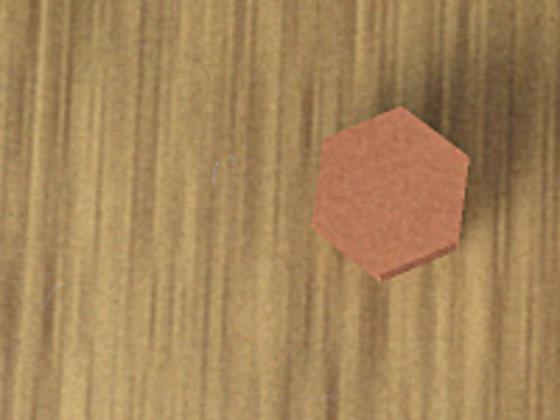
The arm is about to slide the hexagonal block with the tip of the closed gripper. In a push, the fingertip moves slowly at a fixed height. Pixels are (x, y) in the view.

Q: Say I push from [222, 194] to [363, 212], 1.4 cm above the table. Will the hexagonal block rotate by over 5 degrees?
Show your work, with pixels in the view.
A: In the view, it goes mostly right.
The center of mass is at [390, 196].
The push's line passes below the center of mass.
Pushing right, below the center of mass, turns it counterclockwise.
Answer: Yes
